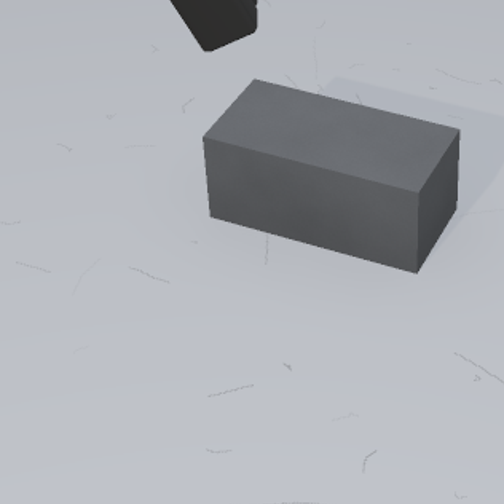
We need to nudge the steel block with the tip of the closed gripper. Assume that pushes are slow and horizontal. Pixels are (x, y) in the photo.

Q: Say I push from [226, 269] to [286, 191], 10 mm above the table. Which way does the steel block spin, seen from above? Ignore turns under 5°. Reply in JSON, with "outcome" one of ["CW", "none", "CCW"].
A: {"outcome": "CW"}
